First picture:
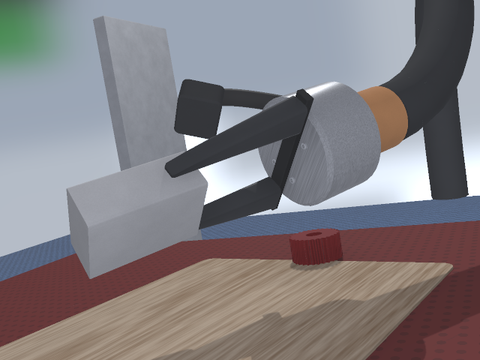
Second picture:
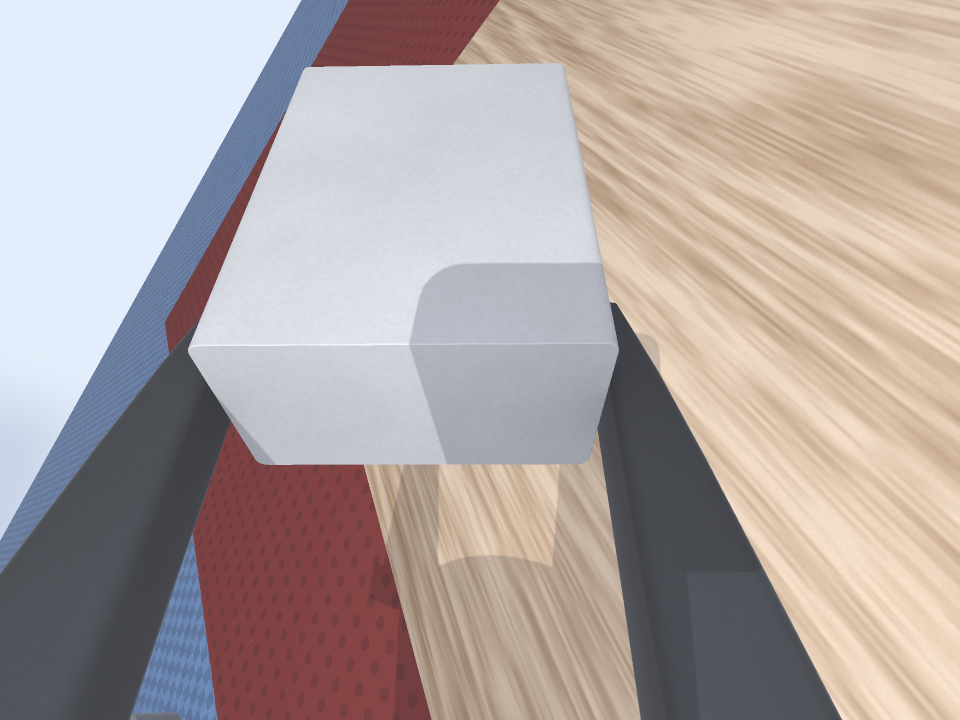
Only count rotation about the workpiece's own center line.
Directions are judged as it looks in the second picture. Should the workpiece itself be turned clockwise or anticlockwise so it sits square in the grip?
Clockwise
